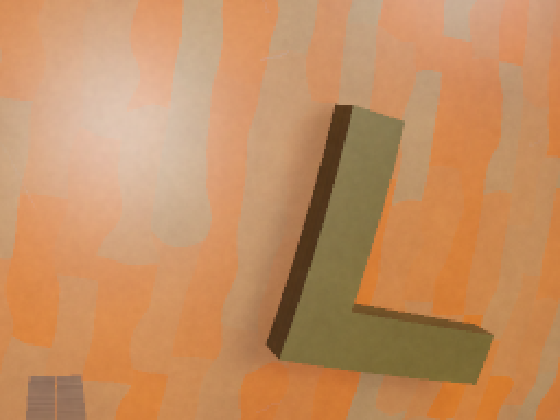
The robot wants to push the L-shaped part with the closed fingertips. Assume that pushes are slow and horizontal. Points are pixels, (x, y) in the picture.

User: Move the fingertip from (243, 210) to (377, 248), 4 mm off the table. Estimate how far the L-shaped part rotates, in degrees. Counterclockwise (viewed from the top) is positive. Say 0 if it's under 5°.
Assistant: -13

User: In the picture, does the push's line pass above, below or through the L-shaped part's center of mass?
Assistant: Above it

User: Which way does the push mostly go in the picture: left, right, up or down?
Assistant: right
